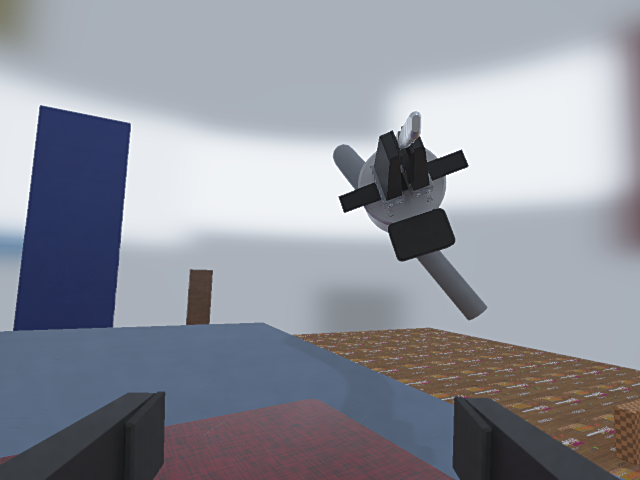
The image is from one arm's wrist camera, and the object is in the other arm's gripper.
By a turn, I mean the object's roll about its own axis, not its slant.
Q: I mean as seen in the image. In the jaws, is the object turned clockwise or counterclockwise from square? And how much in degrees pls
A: clockwise, 20.7 degrees
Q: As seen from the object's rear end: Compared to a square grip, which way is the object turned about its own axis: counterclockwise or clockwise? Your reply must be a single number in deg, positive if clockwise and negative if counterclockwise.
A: -20.7
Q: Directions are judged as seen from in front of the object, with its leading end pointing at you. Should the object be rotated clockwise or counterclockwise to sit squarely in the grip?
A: counterclockwise
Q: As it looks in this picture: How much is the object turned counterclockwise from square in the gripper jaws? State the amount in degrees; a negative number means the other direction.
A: -20.7
